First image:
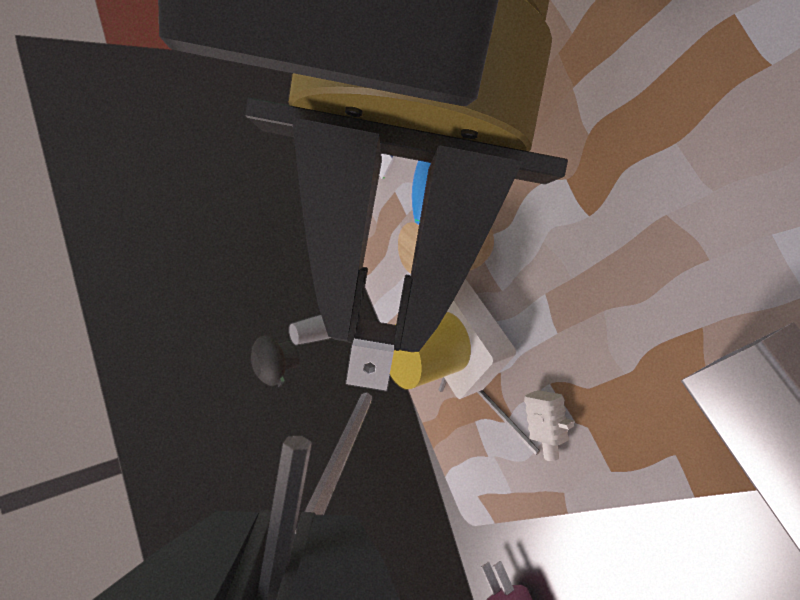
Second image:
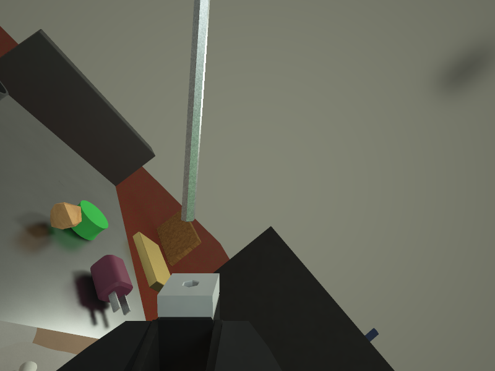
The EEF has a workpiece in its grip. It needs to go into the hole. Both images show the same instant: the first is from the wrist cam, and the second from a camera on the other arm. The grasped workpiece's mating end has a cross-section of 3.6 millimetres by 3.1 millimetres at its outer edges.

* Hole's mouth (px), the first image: (369, 368)
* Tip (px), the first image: (366, 397)
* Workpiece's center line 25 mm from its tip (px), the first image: (347, 439)
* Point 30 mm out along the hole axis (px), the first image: (359, 420)
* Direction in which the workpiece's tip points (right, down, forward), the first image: [0.09, -0.20, 0.98]
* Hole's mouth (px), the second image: (190, 283)
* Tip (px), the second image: (187, 220)
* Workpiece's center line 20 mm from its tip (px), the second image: (193, 141)
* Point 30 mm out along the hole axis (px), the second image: (188, 166)
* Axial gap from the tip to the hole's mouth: 16.3 mm
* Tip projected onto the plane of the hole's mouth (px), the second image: (189, 281)
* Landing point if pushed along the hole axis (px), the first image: (371, 371)

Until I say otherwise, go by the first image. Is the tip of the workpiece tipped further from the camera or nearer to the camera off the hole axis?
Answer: Further

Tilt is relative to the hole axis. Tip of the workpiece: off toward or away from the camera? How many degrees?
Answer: Away, 6°

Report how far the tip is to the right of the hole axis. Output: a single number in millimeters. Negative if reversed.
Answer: +0.6

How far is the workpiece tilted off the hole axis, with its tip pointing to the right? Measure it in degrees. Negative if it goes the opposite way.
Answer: +6

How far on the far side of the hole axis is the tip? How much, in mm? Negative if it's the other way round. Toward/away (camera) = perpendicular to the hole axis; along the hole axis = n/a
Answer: +1.2

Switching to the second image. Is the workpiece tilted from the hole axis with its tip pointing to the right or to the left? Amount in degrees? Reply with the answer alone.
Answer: 5° left

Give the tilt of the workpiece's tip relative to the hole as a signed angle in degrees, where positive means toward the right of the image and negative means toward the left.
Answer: -5°

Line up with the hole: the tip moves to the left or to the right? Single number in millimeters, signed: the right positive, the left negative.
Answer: +0.4
